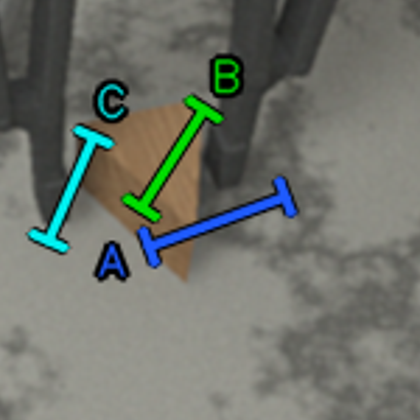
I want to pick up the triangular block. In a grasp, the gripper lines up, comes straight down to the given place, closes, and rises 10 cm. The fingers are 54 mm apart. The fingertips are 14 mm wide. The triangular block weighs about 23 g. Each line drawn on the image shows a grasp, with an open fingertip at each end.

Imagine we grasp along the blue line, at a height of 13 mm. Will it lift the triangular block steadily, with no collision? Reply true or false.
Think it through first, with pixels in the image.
Open fingertips: (149, 246) and (285, 196)
Way in: clear.
The fingers overlap it by 17 mm from their tips.
Width at the pads: 13 mm
Once gripped, the pads press on it about 25° from head-on.
Weight: about 23 g
Center of mass: (154, 177), 25 mm horizontally from the middle of where it's gripped
The pads can hold that.
Answer: true
